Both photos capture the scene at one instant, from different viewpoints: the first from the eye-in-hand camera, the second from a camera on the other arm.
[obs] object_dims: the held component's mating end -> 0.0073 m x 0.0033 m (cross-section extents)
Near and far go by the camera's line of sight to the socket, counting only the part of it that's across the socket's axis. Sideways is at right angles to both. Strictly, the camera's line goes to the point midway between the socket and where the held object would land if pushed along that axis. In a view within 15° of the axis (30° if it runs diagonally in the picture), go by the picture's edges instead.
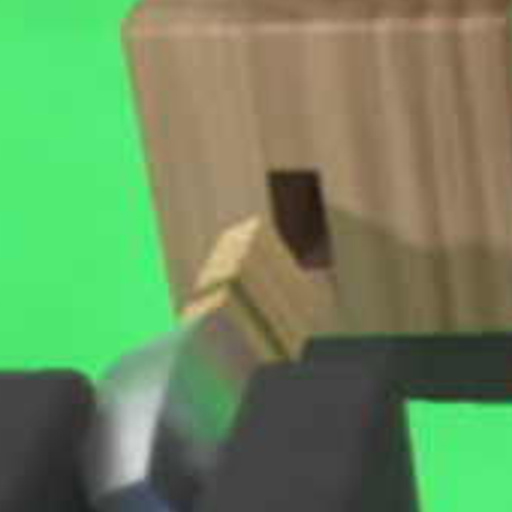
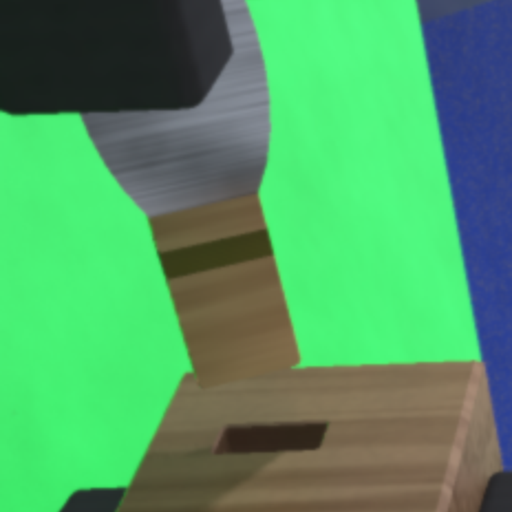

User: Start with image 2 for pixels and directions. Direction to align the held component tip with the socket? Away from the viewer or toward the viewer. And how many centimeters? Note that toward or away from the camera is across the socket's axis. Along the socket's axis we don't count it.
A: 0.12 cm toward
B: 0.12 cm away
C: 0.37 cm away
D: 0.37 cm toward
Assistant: A

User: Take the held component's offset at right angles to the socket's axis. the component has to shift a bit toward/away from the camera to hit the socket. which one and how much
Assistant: toward, 1.2 mm

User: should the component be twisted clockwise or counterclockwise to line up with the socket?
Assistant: clockwise

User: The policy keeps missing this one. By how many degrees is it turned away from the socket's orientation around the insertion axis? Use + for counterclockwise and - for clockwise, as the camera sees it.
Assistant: 24.2°
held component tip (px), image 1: [272, 266]
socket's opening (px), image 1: [300, 222]
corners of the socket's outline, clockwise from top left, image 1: [266, 172], [319, 170], [333, 271], [282, 272]
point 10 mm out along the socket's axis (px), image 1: [273, 286]
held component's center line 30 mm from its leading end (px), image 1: [168, 501]
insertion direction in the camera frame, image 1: [-0.01, -0.53, 0.85]
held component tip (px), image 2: [247, 367]
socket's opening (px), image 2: [270, 436]
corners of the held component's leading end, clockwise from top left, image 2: [192, 369], [293, 344], [303, 364], [200, 390]
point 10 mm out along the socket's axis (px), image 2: [239, 320]
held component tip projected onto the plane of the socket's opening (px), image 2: [264, 429]
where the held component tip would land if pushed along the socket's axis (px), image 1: [287, 231]

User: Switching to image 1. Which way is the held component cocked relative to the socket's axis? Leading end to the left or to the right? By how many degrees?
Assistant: right, 0.5 degrees
